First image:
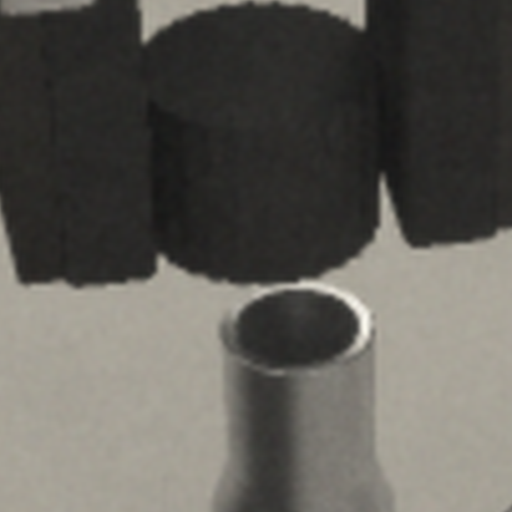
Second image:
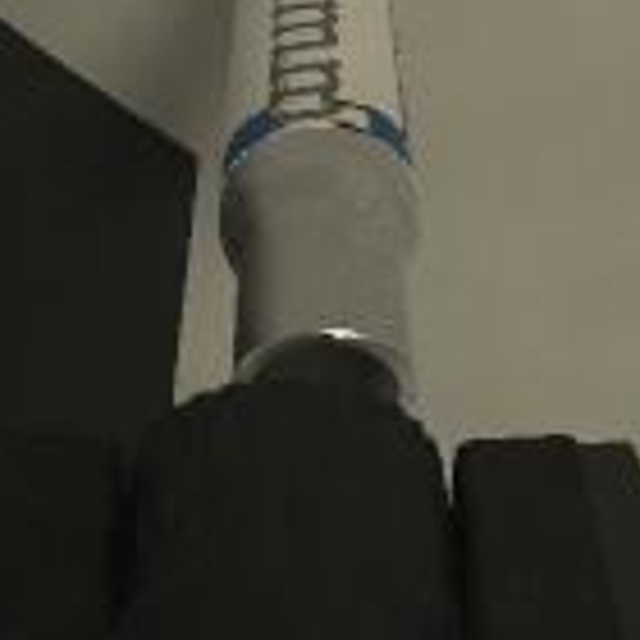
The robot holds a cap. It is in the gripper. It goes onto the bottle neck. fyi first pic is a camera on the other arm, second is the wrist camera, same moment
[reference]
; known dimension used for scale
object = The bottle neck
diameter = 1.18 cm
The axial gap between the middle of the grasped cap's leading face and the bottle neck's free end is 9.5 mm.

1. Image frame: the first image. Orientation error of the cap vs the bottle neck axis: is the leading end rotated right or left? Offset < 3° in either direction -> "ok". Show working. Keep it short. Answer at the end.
Leading end at (260, 217)
10 mm back along its center line: (258, 105)
If it were straight, that would be at (256, 107)
The difference has a component of 1.9 px right
At about 13.61 px/mm, that's 1.9 / 13.61 = 0.1 mm
Its back end leans asin(0.1 / 10) = 1° that way, so its leading end points left
So: ok

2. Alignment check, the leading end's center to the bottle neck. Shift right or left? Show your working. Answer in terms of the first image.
Leading end at (260, 217), bottle neck at (297, 326)
Gap along the axis ≈ 9.5 mm
Pushed straight on, it lands at (264, 317)
Its miss has a component of 32.7 px left
Scale that way ≈ 12.98 px/mm
Offset = 32.7 / 12.98 = 2.5 mm
So: right

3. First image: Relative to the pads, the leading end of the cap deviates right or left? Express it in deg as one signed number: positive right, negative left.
-1
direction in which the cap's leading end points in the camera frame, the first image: [0.08, 0.82, 0.57]
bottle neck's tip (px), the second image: (323, 394)
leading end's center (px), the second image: (286, 479)
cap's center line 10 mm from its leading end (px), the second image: (288, 599)
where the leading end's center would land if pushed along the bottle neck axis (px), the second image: (287, 377)
